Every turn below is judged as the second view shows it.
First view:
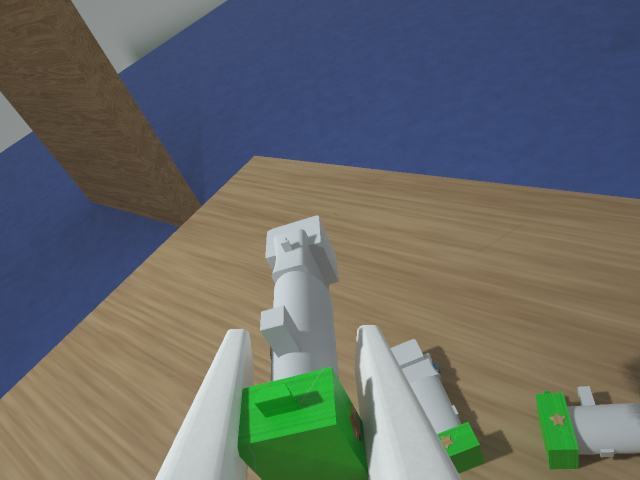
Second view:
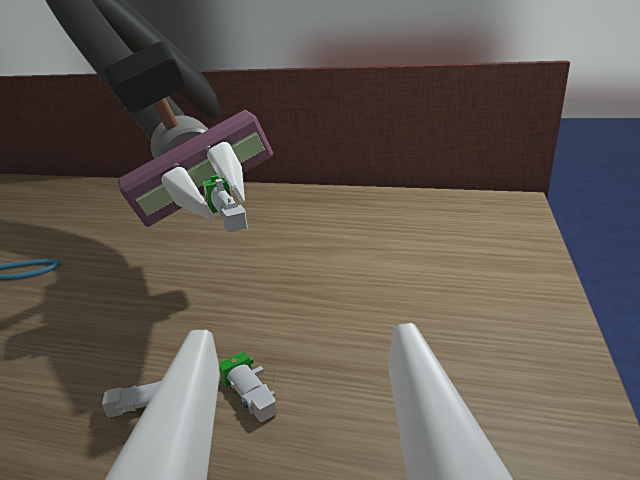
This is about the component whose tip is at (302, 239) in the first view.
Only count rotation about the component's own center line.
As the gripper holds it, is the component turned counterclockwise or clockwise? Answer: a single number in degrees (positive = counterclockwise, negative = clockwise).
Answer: -19
